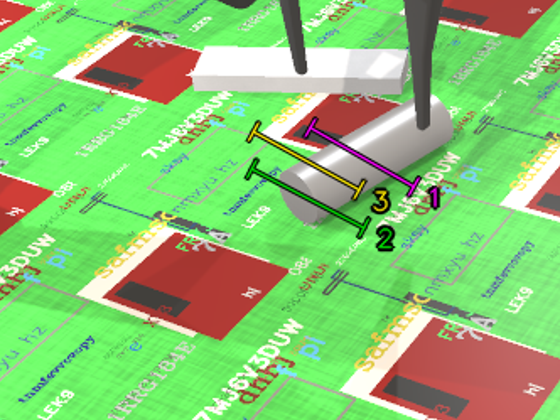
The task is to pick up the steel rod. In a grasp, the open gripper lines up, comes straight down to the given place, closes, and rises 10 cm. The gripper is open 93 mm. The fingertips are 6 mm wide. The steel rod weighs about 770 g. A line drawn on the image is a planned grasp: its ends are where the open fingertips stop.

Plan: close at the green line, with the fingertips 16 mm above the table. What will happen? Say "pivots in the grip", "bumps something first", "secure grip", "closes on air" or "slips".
pivots in the grip
